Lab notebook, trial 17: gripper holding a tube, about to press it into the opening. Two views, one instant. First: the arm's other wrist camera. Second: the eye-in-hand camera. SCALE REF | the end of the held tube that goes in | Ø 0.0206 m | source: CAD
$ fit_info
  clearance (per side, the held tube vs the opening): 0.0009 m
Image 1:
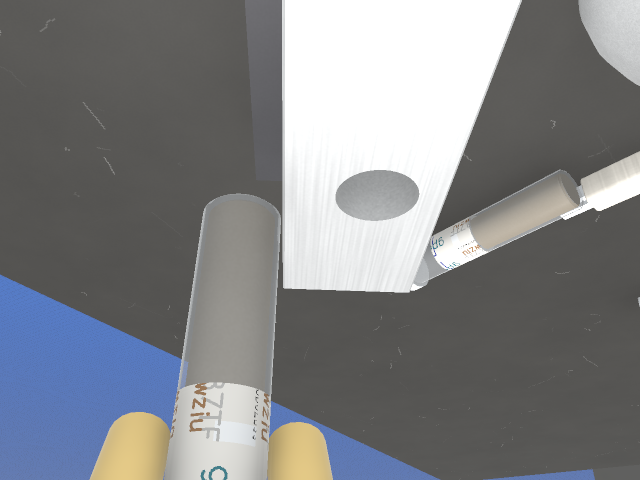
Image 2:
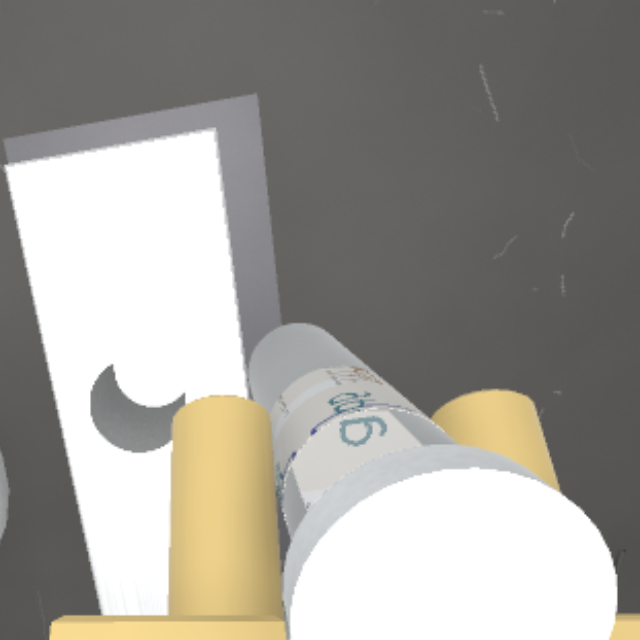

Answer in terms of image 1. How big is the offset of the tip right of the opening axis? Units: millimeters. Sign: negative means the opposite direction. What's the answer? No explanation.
-35.9
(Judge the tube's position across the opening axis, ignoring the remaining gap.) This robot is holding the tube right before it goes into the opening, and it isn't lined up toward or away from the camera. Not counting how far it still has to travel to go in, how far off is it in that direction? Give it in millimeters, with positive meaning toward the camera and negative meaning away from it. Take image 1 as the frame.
-3.0 mm
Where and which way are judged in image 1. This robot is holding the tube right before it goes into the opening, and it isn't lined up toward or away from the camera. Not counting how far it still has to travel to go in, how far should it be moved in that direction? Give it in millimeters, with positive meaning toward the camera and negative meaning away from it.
+3.0 mm
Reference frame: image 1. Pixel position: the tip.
(242, 214)
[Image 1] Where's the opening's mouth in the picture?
(377, 196)
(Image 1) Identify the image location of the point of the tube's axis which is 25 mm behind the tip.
(234, 298)
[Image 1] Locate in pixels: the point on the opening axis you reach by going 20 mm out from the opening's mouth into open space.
(380, 260)
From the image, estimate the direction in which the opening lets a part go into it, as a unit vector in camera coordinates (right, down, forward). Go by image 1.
[0.02, -0.84, 0.55]
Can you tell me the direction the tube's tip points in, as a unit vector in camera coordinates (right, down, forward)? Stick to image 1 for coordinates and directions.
[0.02, -0.84, 0.55]
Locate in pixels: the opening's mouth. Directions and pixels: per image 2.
(137, 406)
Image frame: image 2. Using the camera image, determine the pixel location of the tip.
(296, 370)
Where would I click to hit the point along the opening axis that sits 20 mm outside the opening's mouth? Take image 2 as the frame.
(128, 429)
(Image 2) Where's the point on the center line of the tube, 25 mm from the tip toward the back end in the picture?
(312, 397)
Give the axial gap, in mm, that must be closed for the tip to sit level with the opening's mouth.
4.8 mm
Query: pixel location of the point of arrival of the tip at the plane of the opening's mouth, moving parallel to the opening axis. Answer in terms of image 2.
(293, 366)
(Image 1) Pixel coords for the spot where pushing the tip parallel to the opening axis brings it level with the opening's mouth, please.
(244, 200)
